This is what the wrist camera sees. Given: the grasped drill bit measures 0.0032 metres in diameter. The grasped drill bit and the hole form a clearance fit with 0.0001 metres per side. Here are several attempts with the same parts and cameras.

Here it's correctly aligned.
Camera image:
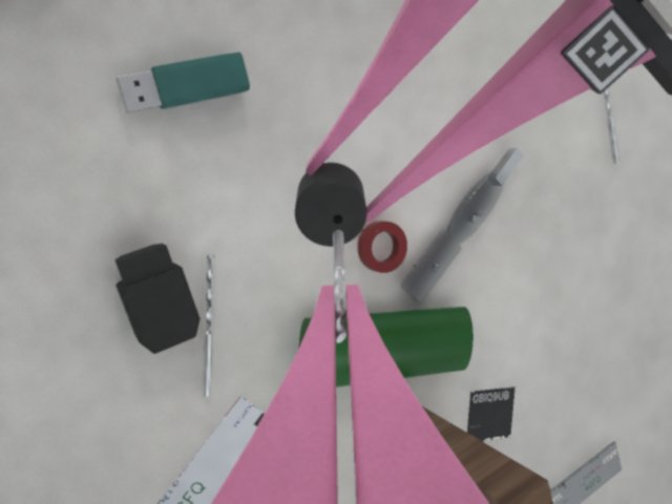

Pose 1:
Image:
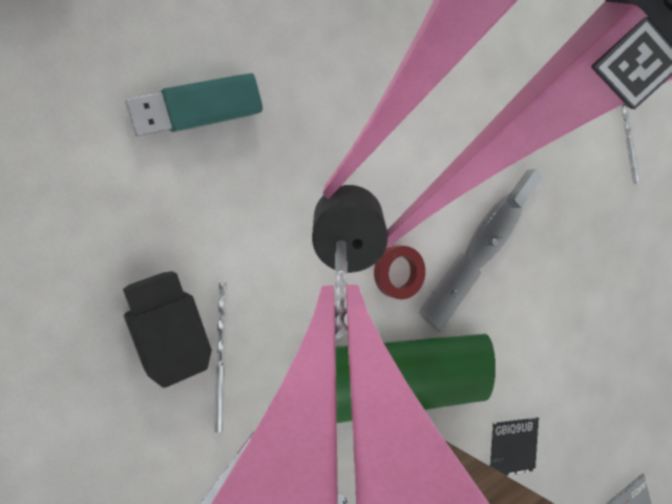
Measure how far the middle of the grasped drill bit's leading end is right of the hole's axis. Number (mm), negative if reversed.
-4.9

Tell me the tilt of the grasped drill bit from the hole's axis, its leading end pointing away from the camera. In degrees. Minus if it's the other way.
2

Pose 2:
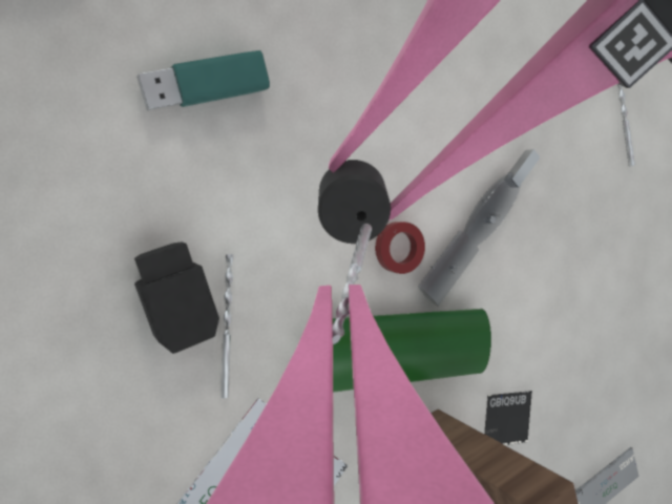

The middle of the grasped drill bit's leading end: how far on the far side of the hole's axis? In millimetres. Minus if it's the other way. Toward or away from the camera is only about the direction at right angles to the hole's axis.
-0.2

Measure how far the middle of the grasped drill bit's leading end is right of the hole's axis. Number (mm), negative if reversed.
1.0

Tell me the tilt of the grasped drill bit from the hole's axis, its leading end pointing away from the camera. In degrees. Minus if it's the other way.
-3

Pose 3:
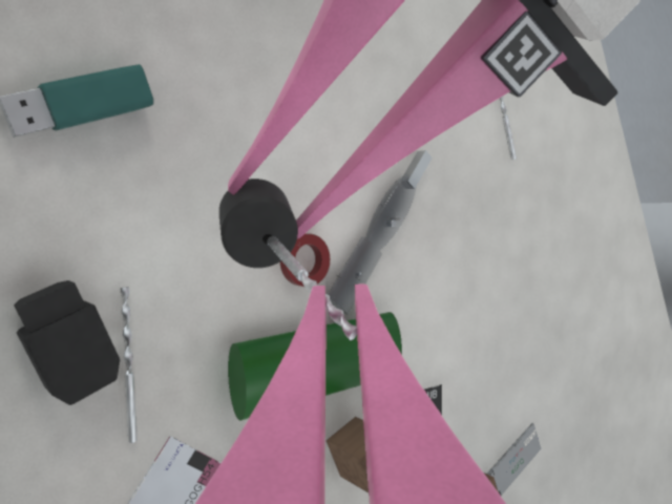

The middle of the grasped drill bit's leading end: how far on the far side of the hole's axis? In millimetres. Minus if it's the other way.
-0.7

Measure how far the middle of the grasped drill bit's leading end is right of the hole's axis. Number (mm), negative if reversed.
1.0

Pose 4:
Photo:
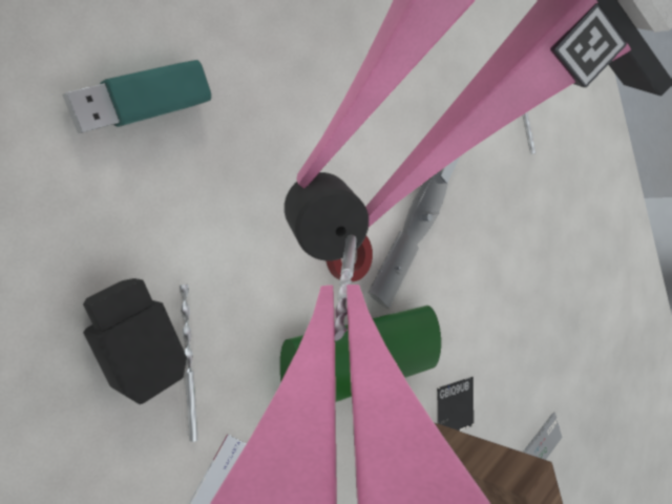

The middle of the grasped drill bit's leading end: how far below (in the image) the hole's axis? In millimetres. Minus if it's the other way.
1.9

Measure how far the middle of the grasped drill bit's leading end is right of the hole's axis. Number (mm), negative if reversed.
2.6

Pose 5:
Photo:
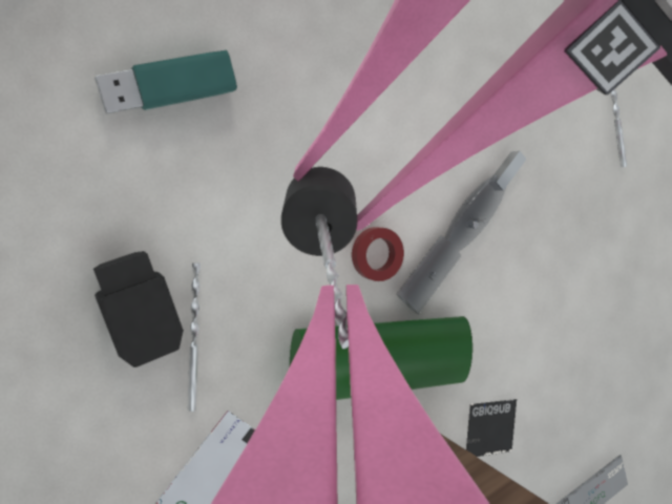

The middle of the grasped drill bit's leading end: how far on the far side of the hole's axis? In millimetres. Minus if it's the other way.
-3.4

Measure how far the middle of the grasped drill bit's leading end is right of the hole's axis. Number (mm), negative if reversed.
-2.0

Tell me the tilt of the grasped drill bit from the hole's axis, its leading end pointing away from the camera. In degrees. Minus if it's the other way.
-7

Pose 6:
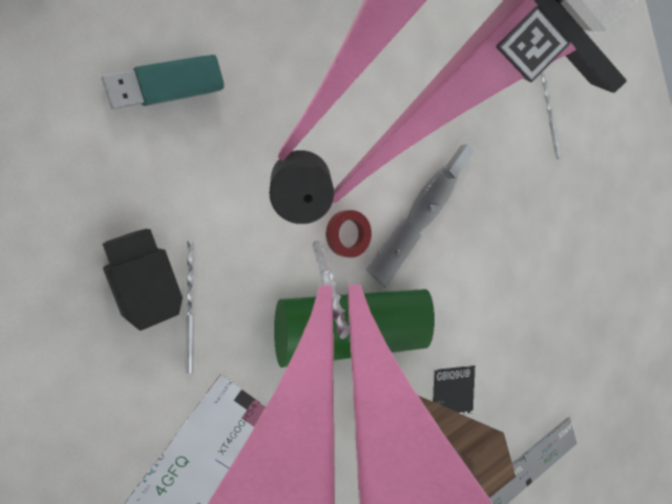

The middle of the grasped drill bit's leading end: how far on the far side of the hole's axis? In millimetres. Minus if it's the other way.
3.3

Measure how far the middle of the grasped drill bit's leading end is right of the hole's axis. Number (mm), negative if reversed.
1.3

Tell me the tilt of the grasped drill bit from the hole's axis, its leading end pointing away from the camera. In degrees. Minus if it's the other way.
2

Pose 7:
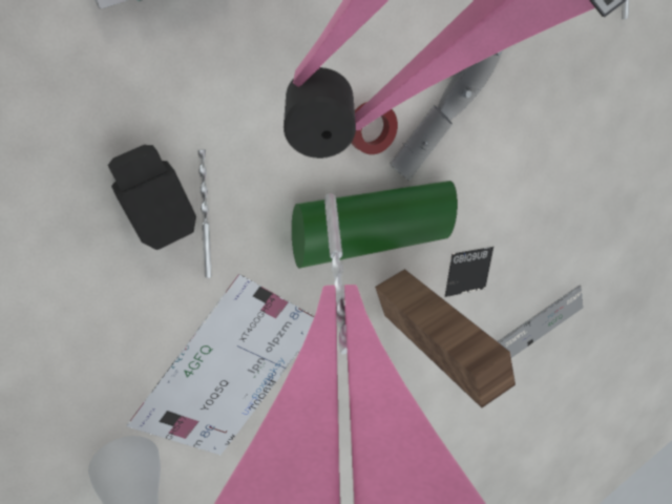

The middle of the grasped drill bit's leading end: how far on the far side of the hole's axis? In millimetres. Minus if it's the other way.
2.5

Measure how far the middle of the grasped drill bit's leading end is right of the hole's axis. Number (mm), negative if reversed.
0.7

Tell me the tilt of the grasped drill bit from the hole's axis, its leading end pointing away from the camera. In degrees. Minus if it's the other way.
3
